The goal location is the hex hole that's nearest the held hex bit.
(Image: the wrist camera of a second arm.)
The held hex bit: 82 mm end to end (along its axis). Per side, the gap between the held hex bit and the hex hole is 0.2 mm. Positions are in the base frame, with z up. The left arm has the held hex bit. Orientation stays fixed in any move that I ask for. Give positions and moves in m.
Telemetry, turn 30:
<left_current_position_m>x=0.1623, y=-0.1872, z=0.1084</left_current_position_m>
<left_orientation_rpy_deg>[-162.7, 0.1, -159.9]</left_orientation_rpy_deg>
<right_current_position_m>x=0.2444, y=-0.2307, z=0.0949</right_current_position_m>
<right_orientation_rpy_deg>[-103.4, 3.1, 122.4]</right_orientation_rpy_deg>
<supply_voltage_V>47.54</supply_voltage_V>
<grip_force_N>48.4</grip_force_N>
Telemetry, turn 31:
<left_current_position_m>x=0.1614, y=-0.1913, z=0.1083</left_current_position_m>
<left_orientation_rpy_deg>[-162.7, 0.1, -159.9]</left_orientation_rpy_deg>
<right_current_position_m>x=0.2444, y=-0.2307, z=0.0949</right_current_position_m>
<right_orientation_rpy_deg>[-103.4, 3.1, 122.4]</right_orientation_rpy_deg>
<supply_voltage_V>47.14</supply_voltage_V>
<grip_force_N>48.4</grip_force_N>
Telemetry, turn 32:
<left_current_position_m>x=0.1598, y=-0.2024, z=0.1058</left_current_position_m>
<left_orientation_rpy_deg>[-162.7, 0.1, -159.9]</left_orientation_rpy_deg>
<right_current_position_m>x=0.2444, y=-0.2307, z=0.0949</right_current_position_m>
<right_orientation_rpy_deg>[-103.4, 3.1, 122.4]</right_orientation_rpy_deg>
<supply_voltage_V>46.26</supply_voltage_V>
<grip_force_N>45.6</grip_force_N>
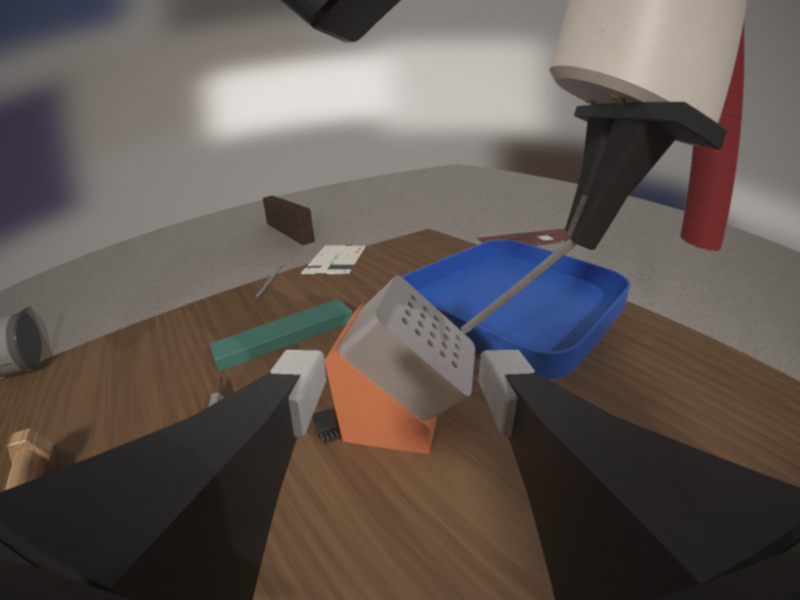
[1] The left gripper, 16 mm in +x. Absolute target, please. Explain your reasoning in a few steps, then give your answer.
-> Now at x=0.1598, y=-0.2024, z=0.1058
Move by x=0.0160, y=0.0000, z=0.0000
x: 0.1598 + 0.0160 = 0.1758
y: -0.2024 + 0.0000 = -0.2024
z: 0.1058 + 0.0000 = 0.1058
=> x=0.1758, y=-0.2024, z=0.1058
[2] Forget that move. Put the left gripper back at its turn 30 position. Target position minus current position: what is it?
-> x=0.0025, y=0.0152, z=0.0026
